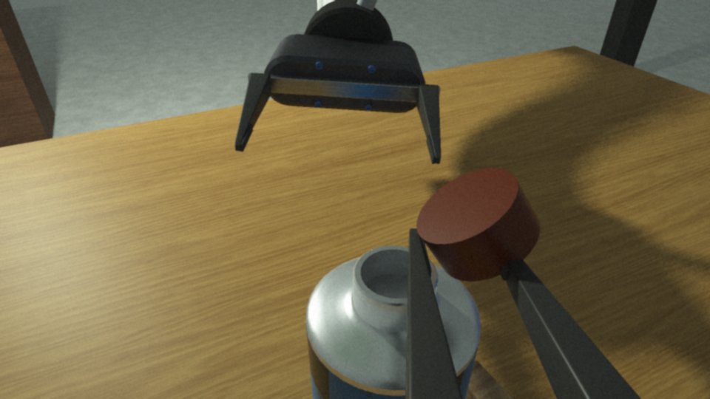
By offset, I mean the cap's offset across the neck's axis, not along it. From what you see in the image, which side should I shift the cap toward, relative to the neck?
The left
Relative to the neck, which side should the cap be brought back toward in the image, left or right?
Left
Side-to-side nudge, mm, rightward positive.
-29.6 mm
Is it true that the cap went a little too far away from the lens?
Yes
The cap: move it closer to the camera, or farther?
Closer
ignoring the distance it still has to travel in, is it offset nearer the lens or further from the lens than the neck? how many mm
further from the lens, 10.1 mm
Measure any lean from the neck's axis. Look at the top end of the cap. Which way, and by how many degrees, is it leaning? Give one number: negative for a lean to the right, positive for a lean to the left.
+34°
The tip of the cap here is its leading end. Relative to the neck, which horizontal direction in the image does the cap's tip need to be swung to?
Left
